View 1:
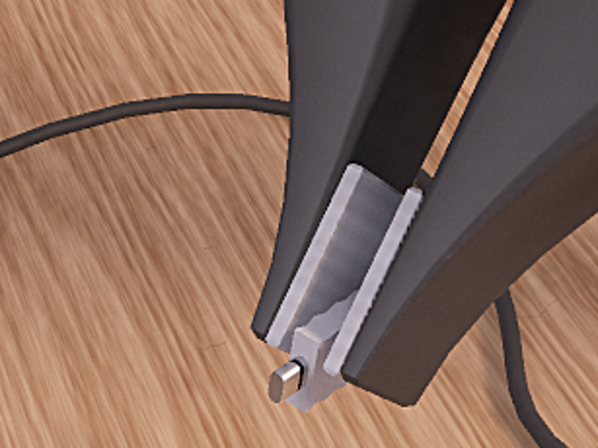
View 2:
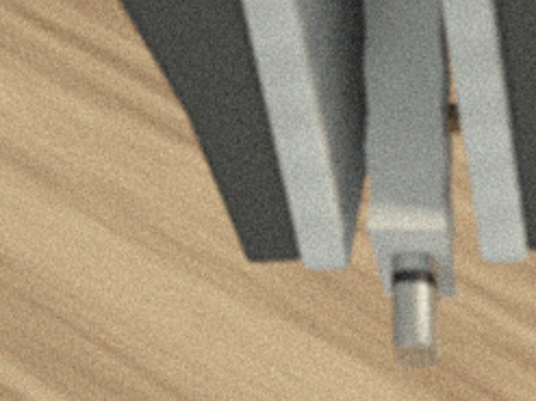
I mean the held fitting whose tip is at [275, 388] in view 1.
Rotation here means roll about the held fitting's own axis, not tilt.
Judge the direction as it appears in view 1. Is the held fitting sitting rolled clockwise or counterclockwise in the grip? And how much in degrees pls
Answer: 6.1 degrees clockwise
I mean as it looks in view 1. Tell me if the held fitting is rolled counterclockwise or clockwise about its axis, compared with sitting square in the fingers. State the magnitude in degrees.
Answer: 6.1 degrees clockwise
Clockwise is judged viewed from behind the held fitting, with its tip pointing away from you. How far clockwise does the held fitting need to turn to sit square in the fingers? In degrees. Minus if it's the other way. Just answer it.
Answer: 6.1
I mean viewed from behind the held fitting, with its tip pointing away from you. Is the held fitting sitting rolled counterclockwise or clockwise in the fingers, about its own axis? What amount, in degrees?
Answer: 6.1 degrees counterclockwise
